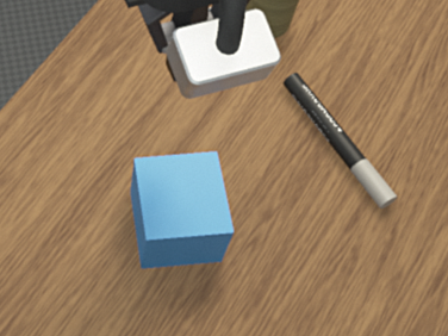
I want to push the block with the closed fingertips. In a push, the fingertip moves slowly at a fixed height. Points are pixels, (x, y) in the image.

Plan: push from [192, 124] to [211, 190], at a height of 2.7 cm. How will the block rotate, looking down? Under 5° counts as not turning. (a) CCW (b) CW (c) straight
b
